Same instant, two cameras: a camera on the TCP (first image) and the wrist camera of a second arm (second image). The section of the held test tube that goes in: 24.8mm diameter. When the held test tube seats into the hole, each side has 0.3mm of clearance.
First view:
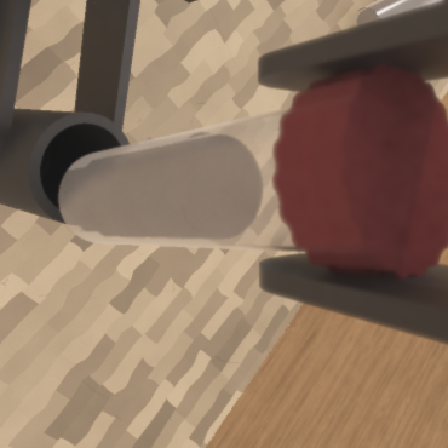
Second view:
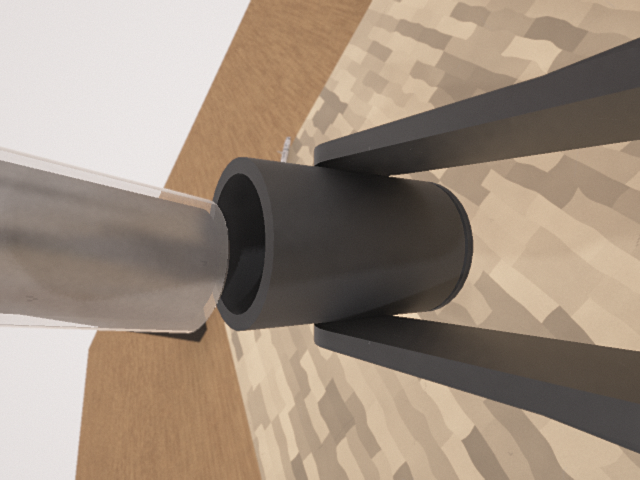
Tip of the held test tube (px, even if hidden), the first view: (103, 197)
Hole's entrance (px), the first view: (85, 169)
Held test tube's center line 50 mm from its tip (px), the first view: (214, 187)
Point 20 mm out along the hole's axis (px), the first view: (129, 177)
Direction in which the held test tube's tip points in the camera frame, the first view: [-0.71, 0.09, 0.70]
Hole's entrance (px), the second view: (235, 243)
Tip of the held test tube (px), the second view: (198, 265)
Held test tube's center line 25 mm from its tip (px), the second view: (41, 243)
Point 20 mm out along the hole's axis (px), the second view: (111, 242)
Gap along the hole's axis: 4.6 mm
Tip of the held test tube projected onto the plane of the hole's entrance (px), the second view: (221, 265)
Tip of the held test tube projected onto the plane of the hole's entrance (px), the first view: (93, 195)
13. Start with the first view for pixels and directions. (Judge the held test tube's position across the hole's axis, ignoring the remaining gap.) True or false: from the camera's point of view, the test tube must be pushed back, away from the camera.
False
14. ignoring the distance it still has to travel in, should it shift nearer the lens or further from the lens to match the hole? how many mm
nearer the lens, 4.4 mm
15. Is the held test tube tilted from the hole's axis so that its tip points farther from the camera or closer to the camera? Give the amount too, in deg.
Farther, 9°
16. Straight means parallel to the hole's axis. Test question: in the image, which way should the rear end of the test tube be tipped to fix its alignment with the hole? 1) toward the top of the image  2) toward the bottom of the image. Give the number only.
2
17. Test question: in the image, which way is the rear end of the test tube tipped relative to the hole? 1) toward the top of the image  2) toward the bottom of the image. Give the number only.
1
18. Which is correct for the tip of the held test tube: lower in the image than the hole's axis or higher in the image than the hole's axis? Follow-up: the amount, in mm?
Lower, 6.6 mm
